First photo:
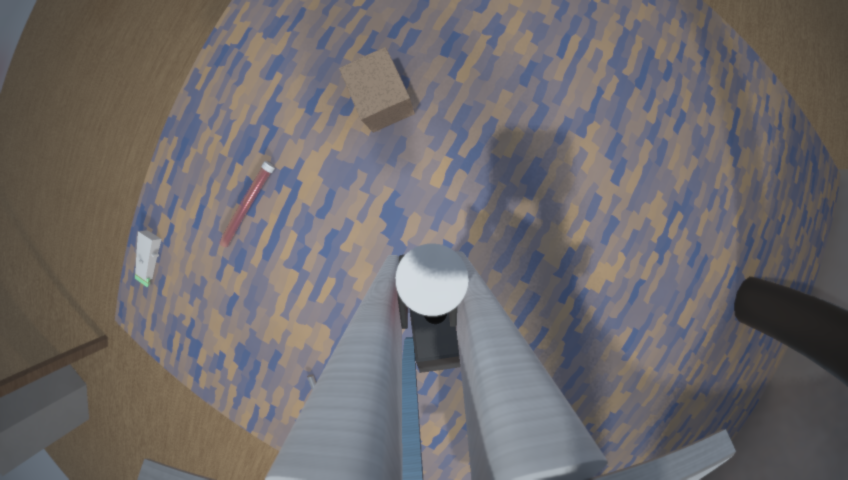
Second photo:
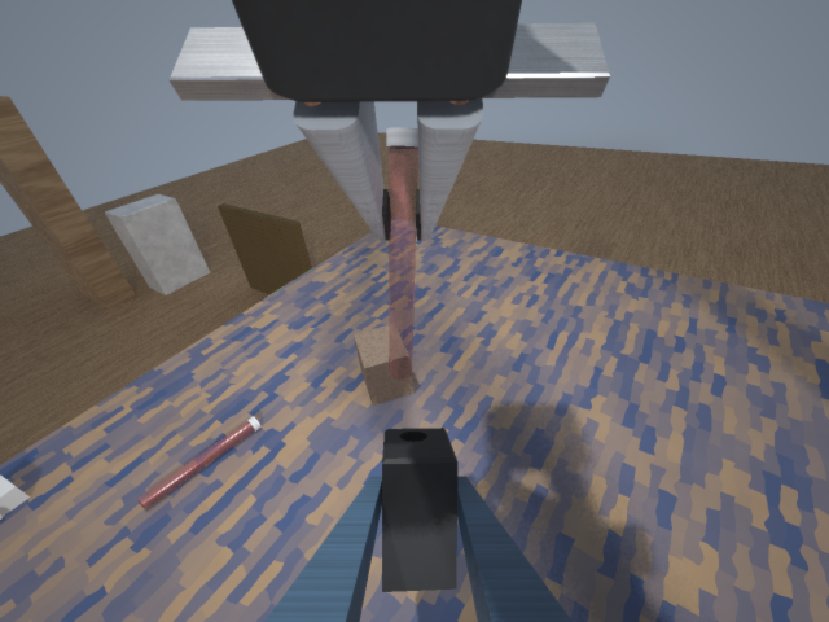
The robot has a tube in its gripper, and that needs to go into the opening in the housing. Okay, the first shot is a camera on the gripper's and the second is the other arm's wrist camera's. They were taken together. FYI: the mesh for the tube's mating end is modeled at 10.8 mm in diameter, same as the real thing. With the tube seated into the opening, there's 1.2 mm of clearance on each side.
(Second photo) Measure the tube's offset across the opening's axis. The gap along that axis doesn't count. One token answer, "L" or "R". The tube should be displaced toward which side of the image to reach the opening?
R
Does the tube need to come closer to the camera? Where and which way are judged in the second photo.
No.
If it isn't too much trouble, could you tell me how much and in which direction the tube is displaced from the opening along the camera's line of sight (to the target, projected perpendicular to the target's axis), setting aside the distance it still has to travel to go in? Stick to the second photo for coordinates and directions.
2.0 mm toward the camera
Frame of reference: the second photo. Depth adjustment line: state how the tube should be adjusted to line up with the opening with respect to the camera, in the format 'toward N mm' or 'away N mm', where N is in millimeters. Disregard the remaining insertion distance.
away 2.0 mm
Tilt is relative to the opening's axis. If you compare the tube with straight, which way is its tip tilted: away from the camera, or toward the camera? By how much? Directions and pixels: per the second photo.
Away from the camera, 16.2 degrees
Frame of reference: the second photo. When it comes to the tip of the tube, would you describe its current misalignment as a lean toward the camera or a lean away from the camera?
Away
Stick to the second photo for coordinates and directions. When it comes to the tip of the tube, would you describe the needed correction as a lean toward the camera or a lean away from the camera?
Toward
